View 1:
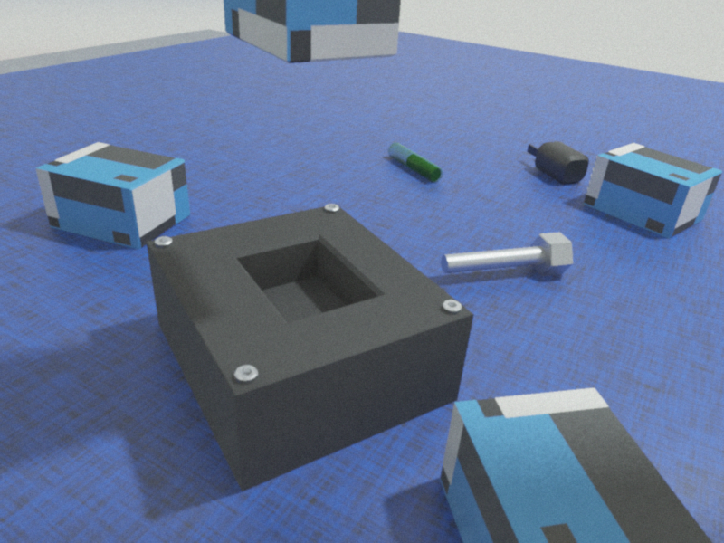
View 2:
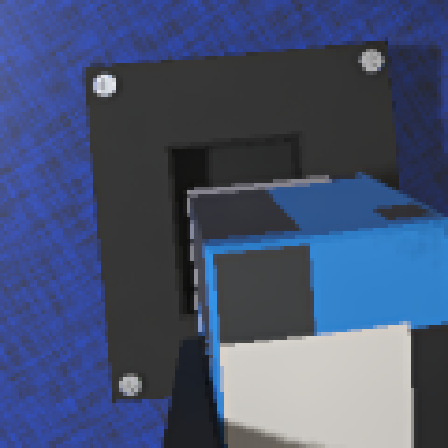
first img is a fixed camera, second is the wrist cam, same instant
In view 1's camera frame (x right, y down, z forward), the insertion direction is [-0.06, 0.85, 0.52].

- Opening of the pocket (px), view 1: (304, 273)
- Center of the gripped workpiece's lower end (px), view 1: (306, 44)
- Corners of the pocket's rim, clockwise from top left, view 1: (235, 254), (318, 236), (379, 293), (288, 320)
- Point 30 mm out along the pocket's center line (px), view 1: (305, 198)
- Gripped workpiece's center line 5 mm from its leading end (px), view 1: (306, 26)
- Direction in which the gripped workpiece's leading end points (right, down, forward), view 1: [-0.05, 0.86, 0.52]
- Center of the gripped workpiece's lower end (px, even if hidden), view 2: (282, 293)
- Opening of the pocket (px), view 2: (243, 227)
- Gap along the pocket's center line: 79.6 mm
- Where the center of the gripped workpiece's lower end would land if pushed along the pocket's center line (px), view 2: (243, 227)
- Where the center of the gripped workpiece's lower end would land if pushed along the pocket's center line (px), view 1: (304, 273)
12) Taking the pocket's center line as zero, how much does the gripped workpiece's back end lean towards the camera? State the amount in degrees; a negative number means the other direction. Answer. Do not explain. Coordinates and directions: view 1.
0
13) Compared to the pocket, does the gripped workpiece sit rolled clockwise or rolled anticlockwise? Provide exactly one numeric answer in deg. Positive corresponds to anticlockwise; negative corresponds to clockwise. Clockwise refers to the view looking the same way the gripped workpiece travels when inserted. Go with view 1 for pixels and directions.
0
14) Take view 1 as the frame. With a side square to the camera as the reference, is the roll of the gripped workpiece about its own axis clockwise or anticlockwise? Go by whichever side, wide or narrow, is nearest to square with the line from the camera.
Anticlockwise
